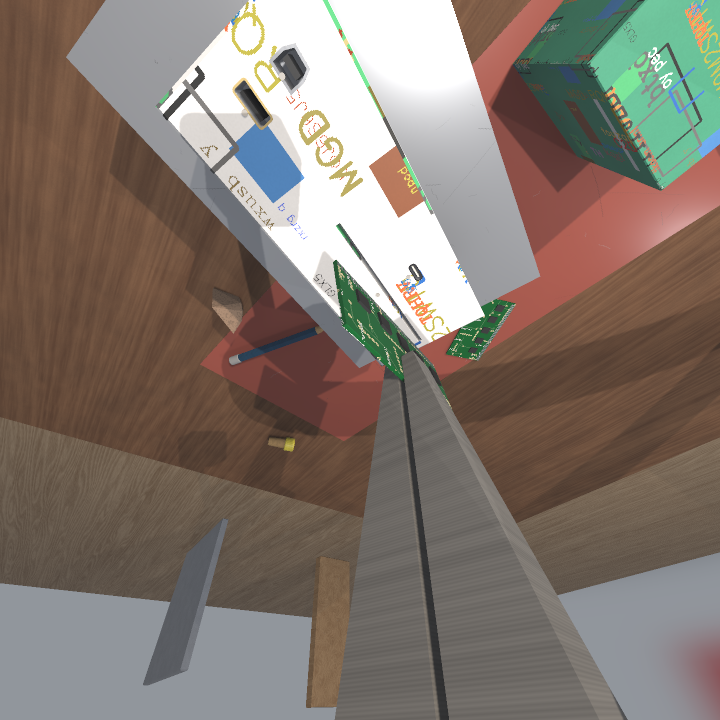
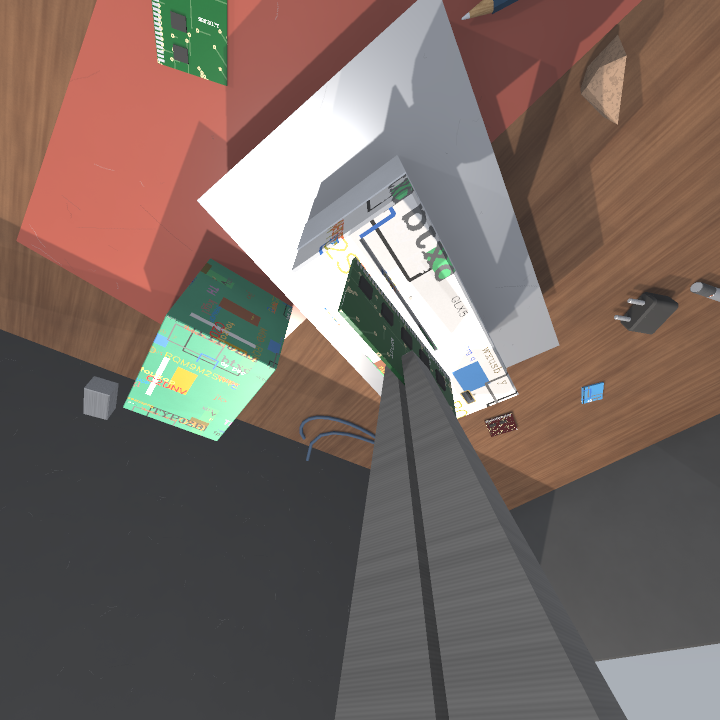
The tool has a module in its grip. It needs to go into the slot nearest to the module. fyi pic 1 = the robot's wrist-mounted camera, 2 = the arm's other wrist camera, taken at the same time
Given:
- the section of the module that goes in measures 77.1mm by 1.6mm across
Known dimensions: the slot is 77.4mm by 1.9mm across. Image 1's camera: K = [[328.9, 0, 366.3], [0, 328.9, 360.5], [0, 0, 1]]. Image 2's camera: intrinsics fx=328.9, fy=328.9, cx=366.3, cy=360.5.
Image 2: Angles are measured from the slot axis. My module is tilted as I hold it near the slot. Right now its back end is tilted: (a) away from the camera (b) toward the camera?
b
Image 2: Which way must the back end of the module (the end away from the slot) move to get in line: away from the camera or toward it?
Away from the camera
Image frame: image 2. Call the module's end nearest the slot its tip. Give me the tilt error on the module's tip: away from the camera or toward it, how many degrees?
Away from the camera, 3°
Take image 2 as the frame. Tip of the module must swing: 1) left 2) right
1
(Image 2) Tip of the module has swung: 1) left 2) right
2
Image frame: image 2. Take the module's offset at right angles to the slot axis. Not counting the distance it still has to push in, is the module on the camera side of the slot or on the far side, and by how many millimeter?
On the camera side, 2.2 mm.
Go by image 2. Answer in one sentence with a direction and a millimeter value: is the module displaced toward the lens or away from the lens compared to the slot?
It is displaced 2.2 mm toward the lens.
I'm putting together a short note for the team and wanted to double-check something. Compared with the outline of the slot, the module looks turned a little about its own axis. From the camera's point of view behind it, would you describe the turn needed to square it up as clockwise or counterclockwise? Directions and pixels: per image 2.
Clockwise
